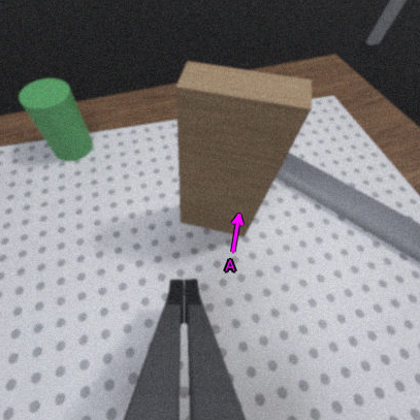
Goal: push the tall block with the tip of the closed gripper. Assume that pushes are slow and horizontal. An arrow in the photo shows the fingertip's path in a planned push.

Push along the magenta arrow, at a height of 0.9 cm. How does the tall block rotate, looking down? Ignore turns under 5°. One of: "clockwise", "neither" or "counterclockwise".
counterclockwise
